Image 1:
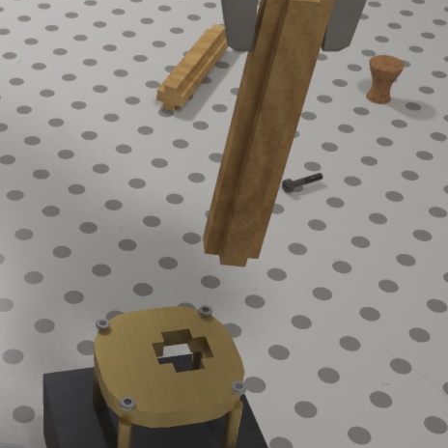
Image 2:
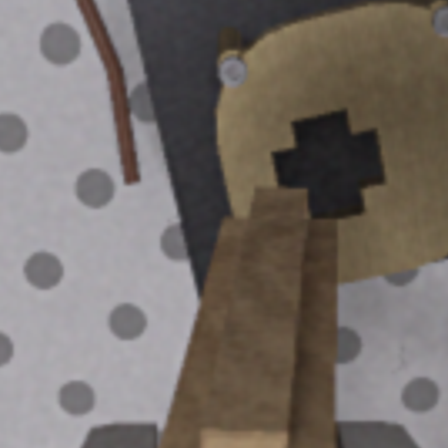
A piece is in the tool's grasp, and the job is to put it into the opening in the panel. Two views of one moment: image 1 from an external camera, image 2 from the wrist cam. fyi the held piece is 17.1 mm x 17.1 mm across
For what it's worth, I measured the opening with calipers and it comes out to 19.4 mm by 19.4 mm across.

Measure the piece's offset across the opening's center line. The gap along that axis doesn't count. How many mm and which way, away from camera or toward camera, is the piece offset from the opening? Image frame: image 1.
3.1 mm away from the camera.
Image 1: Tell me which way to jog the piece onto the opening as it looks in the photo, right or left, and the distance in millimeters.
Left, 10.7 millimeters
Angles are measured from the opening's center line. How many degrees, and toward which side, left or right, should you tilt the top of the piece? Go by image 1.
5 degrees, left
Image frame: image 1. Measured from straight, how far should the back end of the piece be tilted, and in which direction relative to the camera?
2°, toward the camera
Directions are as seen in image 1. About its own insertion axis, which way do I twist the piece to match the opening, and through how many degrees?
Counterclockwise, through 13 degrees.
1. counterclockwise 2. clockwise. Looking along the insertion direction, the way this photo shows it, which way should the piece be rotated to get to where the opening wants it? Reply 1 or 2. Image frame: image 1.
1
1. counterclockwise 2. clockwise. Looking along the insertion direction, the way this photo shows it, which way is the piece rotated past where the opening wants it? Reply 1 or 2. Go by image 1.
2
